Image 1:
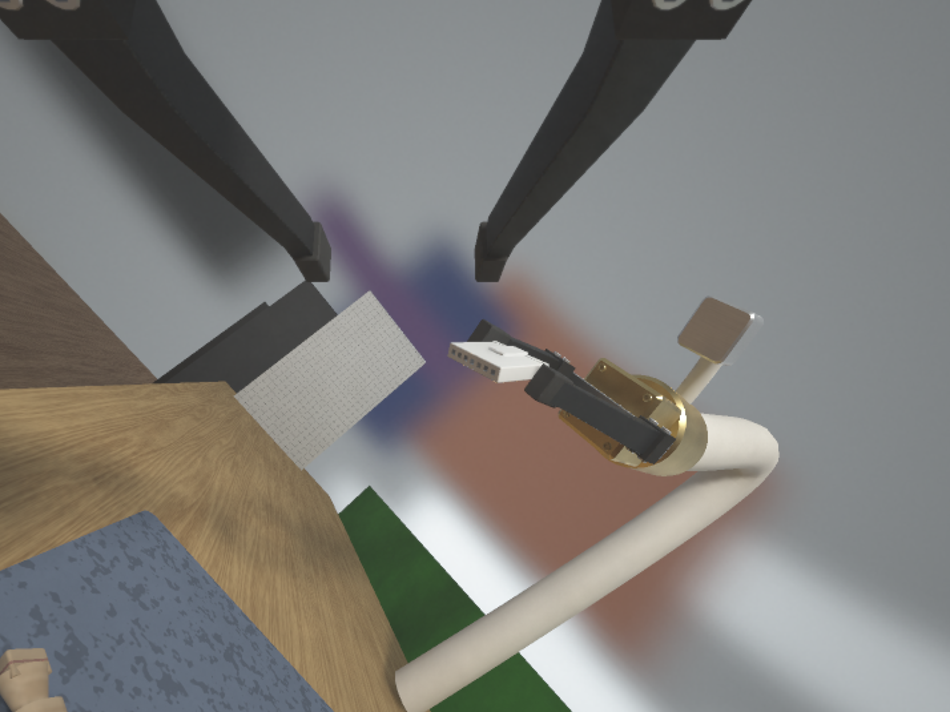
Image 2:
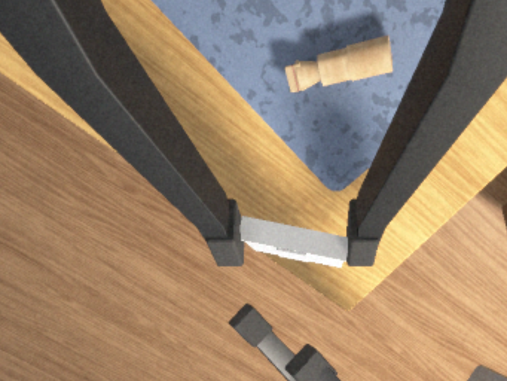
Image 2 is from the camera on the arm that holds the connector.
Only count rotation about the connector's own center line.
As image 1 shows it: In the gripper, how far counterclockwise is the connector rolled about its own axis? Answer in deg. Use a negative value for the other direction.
11
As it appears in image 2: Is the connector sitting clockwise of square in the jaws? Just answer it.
yes
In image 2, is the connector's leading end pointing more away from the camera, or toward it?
away
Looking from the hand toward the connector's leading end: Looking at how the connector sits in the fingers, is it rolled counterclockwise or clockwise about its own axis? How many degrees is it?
11° clockwise
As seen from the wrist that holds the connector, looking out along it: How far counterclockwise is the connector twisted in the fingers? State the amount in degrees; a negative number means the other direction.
-11
